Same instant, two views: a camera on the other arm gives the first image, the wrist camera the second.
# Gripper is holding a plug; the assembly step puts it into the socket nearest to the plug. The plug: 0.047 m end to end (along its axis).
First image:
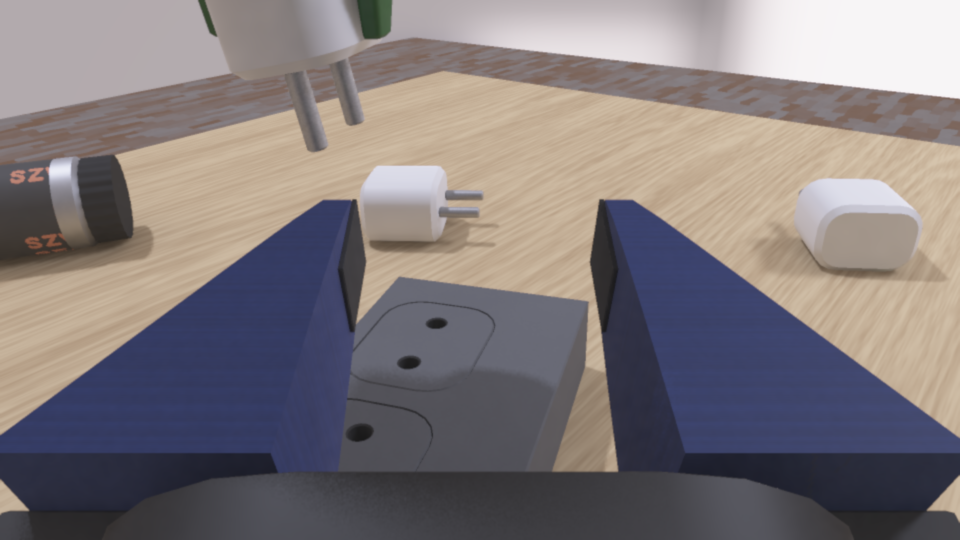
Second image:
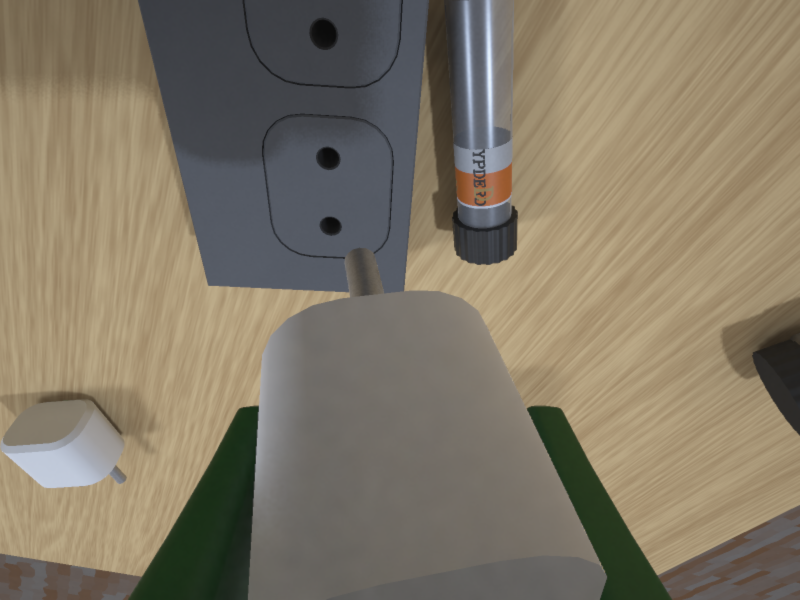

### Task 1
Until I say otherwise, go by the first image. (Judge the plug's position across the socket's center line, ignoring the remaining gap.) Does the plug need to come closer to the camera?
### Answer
No.
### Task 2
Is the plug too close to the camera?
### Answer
Yes.
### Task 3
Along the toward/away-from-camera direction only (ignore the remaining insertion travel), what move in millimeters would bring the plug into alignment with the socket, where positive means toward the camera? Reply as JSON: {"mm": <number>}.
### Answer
{"mm": -3.6}
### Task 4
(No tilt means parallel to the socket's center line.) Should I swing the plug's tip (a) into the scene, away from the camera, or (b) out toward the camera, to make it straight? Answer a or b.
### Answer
a
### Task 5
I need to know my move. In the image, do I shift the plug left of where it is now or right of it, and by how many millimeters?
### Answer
Right of it, 15.1 mm
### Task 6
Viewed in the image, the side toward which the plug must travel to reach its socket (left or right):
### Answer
Right
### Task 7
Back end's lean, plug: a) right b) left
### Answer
b
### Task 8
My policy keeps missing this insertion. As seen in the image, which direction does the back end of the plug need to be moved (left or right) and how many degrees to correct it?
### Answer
Right, 10 degrees
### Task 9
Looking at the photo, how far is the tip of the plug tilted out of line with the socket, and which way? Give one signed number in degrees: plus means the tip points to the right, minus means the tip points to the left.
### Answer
10°
